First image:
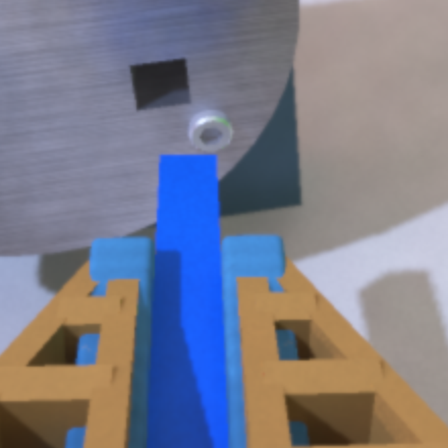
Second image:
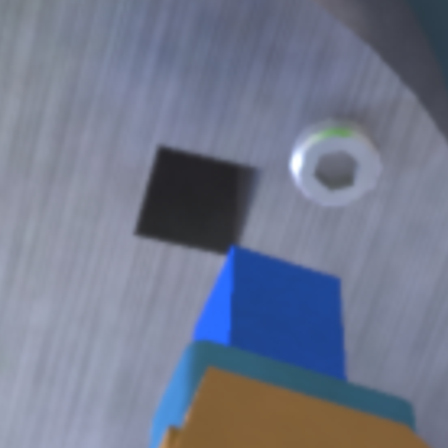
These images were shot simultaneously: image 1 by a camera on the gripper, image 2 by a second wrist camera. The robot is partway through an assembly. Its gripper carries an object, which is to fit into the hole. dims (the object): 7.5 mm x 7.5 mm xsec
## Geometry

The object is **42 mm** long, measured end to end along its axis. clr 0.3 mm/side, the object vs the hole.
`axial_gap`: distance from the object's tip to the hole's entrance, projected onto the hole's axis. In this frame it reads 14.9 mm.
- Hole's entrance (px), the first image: (160, 84)
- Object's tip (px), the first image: (188, 176)
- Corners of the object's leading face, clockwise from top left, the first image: (159, 155), (216, 154), (215, 197), (160, 198)
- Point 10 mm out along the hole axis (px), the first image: (164, 128)
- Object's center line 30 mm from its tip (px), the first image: (187, 383)
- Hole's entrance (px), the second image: (197, 202)
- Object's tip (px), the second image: (266, 303)
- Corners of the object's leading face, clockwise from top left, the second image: (233, 244), (340, 278), (297, 360), (194, 328)
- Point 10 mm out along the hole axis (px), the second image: (193, 277)
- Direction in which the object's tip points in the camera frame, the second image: [0.00, -0.48, 0.88]
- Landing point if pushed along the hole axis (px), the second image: (263, 188)
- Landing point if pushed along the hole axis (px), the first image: (180, 107)
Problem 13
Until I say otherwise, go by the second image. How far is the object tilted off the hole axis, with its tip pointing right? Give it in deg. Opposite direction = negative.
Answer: 1.0
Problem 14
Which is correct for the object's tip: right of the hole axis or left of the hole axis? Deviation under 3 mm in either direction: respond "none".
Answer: Right
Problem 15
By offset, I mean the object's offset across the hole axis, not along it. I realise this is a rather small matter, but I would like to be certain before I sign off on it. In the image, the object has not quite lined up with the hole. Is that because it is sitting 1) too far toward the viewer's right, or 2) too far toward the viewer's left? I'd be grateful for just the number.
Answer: 1
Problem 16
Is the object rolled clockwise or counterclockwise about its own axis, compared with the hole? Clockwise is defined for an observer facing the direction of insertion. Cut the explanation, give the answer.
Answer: Clockwise
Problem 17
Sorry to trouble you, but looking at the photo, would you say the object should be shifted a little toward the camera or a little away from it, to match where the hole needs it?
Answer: away
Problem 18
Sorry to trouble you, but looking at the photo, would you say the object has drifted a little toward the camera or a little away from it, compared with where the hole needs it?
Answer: toward
